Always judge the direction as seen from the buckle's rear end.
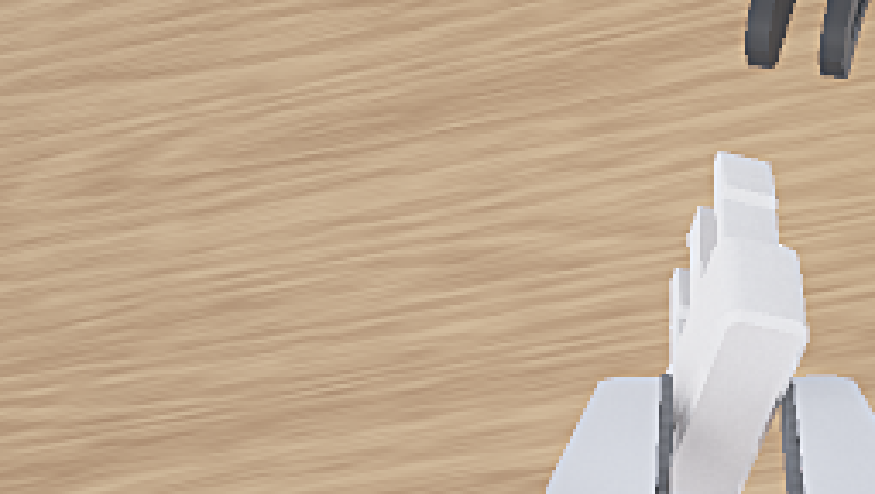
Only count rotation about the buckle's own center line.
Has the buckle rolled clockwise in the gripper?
Yes
